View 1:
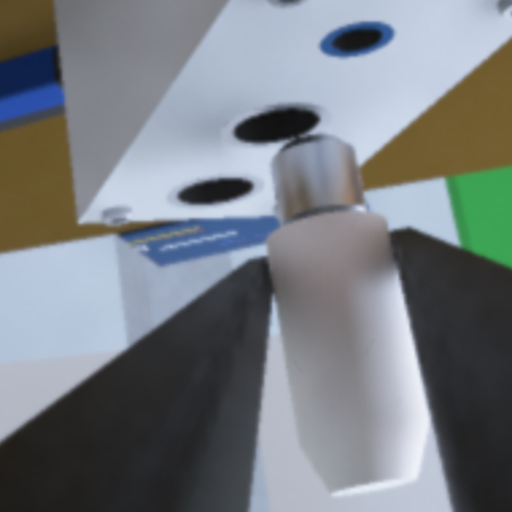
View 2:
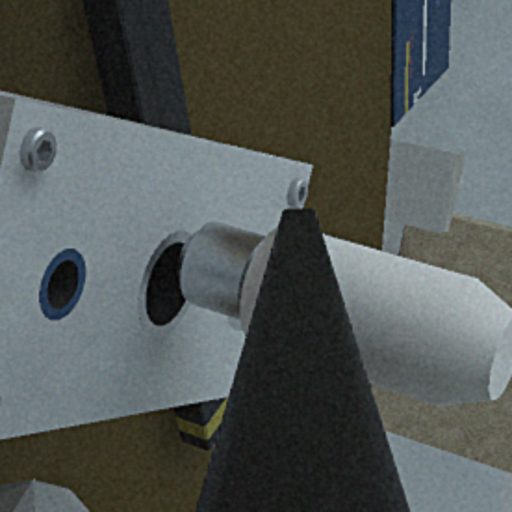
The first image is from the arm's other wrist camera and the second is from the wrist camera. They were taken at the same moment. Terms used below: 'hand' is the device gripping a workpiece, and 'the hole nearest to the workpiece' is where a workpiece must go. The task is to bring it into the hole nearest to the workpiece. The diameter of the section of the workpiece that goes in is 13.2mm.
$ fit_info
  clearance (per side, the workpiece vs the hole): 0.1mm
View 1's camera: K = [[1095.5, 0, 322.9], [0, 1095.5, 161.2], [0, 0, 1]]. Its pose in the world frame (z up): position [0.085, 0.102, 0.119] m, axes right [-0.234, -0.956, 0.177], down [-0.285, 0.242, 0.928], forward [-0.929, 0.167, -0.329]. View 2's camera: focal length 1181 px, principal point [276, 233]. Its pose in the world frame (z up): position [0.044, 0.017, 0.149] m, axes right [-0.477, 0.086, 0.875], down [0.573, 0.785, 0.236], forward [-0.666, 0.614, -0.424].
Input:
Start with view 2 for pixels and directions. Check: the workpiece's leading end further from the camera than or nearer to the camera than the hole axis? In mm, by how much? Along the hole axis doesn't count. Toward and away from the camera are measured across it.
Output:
nearer, 1.1 mm
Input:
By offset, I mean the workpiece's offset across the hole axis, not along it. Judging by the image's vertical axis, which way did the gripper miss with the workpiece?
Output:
Up
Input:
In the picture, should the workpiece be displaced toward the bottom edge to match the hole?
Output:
Yes
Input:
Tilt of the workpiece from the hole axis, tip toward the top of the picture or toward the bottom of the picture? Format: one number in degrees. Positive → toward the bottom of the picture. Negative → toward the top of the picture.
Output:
-1
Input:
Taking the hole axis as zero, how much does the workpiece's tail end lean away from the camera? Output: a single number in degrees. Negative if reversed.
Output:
-1
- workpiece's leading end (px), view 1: [310, 146]
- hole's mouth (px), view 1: [276, 126]
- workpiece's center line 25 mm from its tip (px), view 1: [339, 304]
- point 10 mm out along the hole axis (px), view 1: [287, 187]
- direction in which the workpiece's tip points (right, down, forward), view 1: [-0.17, -0.92, 0.36]
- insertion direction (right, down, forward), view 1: [-0.18, -0.93, 0.33]
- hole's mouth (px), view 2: [169, 284]
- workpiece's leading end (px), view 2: [194, 259]
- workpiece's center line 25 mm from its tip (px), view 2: [337, 304]
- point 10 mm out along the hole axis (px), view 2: [224, 301]
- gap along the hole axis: 3.5 mm
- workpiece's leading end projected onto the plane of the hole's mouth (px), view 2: [175, 253]
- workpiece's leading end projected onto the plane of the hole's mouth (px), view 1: [306, 125]
